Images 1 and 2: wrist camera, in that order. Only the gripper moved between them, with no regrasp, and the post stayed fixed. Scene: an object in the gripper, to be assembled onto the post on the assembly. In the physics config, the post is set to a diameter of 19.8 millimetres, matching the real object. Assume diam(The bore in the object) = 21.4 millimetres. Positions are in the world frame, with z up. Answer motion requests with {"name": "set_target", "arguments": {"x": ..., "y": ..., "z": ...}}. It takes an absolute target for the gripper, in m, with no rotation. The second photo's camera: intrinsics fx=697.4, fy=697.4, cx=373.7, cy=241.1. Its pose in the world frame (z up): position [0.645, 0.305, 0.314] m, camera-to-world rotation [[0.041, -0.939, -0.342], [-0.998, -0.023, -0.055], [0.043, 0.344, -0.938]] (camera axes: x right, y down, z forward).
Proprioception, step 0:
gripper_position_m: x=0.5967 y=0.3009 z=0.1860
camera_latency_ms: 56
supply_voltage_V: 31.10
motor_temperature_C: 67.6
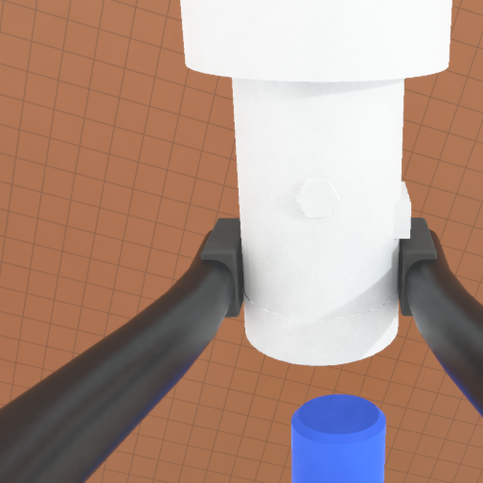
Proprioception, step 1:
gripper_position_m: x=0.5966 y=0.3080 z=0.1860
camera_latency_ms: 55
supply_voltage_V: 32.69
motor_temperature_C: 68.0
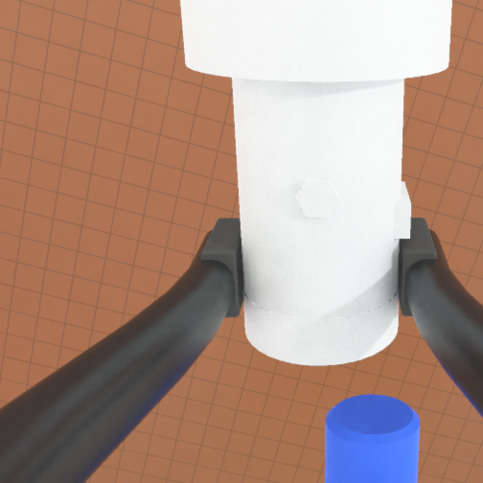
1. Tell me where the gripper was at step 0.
x=0.5967 y=0.3009 z=0.1860
